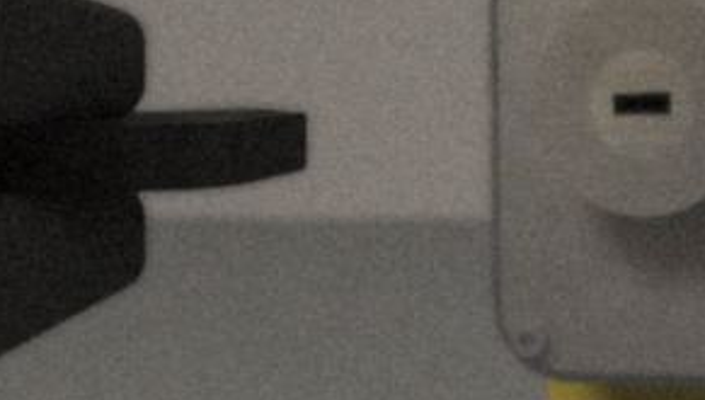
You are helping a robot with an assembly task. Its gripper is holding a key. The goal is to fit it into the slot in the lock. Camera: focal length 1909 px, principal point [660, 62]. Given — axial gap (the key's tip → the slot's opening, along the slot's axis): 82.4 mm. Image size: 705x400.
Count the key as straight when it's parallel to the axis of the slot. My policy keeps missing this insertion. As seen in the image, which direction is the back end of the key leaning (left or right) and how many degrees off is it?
Right, 9 degrees

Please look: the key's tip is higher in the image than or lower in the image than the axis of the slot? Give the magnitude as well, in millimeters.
0 mm
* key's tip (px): [244, 122]
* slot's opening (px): [641, 103]
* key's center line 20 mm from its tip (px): [153, 133]
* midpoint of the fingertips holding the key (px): [54, 147]
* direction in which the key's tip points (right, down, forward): [0.07, 0.00, 1.00]
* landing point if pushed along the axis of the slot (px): [555, 100]
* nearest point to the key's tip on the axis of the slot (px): [376, 127]
